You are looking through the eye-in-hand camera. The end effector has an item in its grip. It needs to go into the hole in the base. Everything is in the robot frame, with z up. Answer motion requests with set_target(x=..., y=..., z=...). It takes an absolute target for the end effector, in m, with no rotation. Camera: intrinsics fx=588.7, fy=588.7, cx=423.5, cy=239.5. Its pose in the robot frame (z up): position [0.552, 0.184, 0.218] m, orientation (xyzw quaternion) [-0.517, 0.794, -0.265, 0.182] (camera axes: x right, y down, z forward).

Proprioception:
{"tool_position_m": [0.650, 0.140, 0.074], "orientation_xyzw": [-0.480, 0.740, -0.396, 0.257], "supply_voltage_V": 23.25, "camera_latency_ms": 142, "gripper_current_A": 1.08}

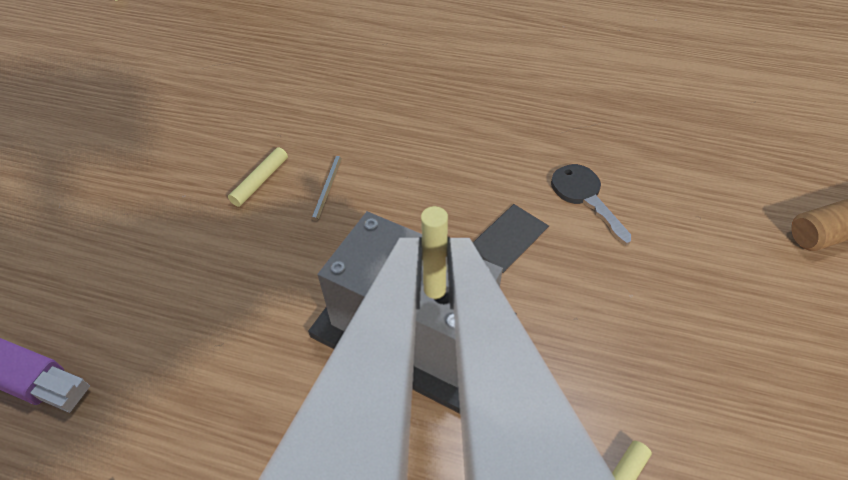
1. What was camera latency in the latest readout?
142 ms

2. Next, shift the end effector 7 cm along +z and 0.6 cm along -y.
set_target(x=0.650, y=0.134, z=0.144)
